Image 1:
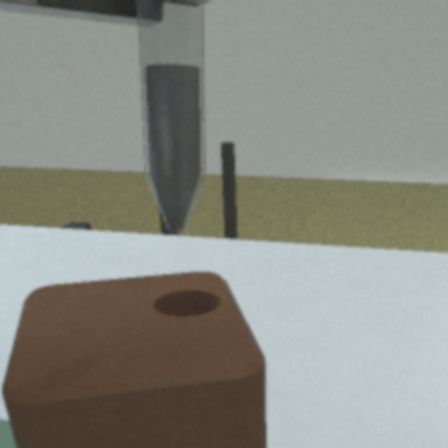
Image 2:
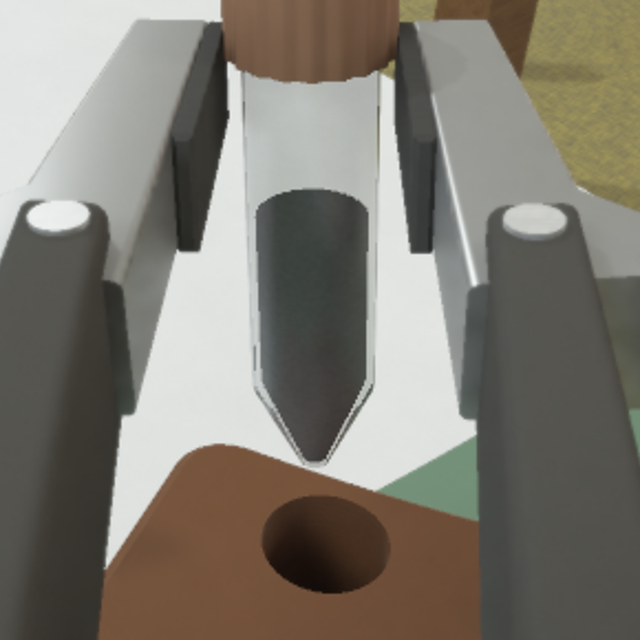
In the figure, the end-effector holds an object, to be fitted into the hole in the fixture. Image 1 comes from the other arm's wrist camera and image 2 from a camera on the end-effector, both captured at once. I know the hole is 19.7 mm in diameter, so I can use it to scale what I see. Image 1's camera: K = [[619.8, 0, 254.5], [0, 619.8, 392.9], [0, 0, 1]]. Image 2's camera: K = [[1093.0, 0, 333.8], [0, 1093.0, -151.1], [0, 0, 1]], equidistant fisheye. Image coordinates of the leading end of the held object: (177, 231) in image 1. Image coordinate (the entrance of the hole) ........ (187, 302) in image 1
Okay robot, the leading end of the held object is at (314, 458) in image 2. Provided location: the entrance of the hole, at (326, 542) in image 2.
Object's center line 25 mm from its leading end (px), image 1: (174, 134)
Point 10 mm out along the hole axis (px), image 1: (184, 269)
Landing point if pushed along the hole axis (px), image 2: (298, 537)

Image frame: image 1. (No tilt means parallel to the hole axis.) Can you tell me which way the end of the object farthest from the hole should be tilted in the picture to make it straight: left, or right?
Left
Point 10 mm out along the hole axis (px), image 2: (335, 504)

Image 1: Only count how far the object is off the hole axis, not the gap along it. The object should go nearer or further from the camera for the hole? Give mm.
Nearer, 4.1 mm.
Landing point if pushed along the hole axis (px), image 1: (182, 297)

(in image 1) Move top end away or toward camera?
toward

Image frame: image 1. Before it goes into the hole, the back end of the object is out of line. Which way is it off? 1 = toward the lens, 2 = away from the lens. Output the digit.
2
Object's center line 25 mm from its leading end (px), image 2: (313, 318)
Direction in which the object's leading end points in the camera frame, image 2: [0.00, 0.98, 0.18]
